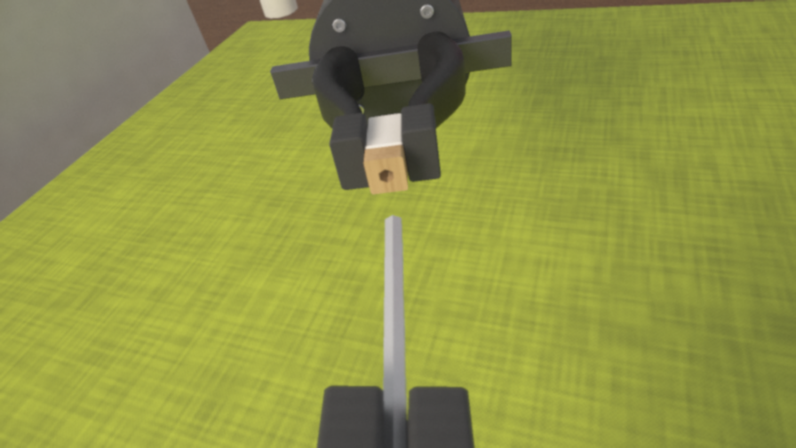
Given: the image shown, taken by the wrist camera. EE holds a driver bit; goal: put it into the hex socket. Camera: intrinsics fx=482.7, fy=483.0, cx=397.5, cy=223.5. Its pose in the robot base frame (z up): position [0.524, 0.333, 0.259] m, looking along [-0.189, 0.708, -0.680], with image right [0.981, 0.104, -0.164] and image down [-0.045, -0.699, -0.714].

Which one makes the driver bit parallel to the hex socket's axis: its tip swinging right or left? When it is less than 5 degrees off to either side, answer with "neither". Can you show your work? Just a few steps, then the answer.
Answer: Tip at (393, 221)
50 mm back along its center line: (395, 421)
If it were straight, that would be at (390, 413)
The difference has a component of 5.3 px right
At about 5.86 px/mm, that's 5.3 / 5.86 = 0.9 mm
Its back end leans asin(0.9 / 50) = 1° that way, so its tip points left
So: neither
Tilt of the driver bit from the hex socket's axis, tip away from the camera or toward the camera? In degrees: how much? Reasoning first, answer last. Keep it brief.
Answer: Tip at (393, 221)
50 mm back along its center line: (395, 421)
If it were straight, that would be at (390, 413)
The difference has a component of 8.2 px away from the camera
At about 2.92 px/mm, that's 8.2 / 2.92 = 2.8 mm
Its back end leans asin(2.8 / 50) = 3° that way, so its tip points toward the camera
So: Toward, 3 degrees
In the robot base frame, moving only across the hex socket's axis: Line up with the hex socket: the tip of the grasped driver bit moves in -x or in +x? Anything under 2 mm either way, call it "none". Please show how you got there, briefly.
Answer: Move right ≈ -2.3 mm, along [0.98, 0.10, -0.20]
Move away from the camera ≈ 2.1 mm, along [-0.19, -0.07, -0.98]
x: -2.3 × 0.98 + 2.1 × -0.19 = -2.7 mm
So: -x
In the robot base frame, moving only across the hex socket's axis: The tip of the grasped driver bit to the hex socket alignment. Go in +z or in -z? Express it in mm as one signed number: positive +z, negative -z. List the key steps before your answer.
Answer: Move right ≈ -2.3 mm, along [0.98, 0.10, -0.20]
Move away from the camera ≈ 2.1 mm, along [-0.19, -0.07, -0.98]
z: -2.3 × -0.2 + 2.1 × -0.98 = -1.6 mm
So: -1.6
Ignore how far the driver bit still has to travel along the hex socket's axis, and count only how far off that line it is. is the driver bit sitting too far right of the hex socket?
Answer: yes
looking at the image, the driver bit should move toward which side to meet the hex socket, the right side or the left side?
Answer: the left side
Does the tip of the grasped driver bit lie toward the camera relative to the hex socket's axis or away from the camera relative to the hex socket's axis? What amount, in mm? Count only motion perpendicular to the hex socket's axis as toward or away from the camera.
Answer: Toward, 2.1 mm
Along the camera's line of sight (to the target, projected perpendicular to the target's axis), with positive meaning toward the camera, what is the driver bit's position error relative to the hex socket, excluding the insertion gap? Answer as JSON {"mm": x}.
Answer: {"mm": 2.1}
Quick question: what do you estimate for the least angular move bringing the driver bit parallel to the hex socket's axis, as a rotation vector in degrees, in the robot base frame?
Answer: [-3, 0, 0]
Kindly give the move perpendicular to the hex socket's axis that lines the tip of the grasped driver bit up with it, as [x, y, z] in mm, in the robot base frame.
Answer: [-2.7, -0.4, -1.6]
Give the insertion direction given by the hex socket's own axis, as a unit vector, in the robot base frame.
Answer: [-0.11, 0.99, -0.05]
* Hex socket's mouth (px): (386, 176)
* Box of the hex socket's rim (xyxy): [378, 169, 394, 182]
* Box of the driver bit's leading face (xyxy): [385, 214, 402, 227]
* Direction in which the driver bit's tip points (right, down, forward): [-0.01, -0.69, 0.72]
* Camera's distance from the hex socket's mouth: 13.8 cm
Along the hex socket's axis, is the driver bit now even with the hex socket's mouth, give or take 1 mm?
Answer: No
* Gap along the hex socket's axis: 22.1 mm
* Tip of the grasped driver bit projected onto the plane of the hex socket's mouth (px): (394, 170)
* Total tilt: 3 degrees
